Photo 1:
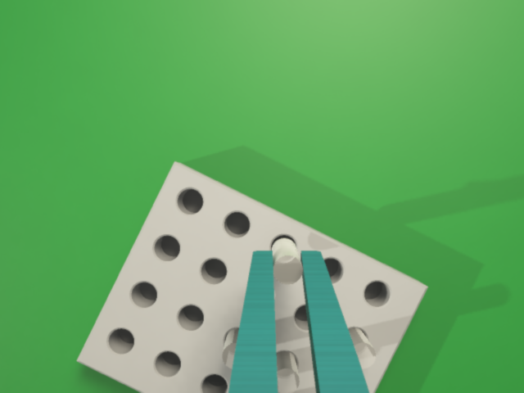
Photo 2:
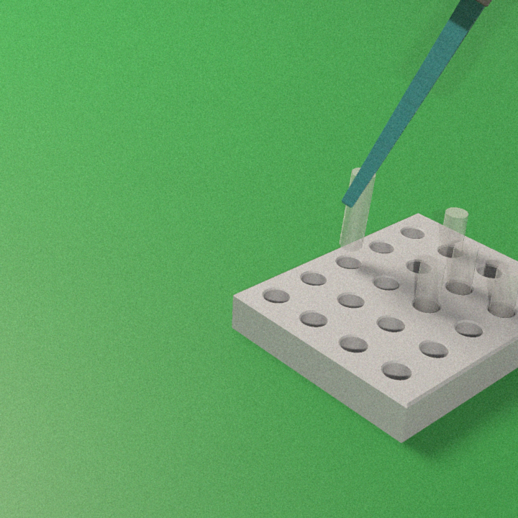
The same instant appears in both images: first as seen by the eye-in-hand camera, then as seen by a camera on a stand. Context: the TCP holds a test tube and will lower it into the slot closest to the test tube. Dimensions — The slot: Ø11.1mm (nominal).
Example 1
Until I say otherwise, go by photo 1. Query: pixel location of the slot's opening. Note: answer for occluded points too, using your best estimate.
(283, 248)
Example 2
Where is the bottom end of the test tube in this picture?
(284, 250)
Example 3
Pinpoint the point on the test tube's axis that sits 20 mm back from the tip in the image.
(286, 260)
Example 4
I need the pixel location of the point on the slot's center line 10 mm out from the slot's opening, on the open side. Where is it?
(284, 251)
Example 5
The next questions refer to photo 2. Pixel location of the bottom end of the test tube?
(350, 246)
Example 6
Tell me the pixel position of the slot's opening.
(349, 262)
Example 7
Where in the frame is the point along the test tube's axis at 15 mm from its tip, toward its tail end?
(355, 216)
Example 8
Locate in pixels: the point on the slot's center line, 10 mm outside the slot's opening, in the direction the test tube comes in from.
(351, 242)
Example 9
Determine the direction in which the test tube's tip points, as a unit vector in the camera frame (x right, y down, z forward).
[-0.11, 0.84, 0.53]
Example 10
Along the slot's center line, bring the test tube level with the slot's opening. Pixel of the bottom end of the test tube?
(348, 262)
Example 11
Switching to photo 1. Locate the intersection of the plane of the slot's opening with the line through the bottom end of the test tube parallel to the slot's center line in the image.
(283, 247)
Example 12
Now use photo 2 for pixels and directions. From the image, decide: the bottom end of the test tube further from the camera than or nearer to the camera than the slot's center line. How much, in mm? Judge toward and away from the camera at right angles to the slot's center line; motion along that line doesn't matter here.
0.3 mm nearer
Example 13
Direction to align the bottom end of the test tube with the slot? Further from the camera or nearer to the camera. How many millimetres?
0.3 mm further
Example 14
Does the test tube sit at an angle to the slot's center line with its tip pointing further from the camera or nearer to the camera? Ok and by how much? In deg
1° further
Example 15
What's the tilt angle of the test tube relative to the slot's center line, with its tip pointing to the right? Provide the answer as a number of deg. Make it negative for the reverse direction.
-4
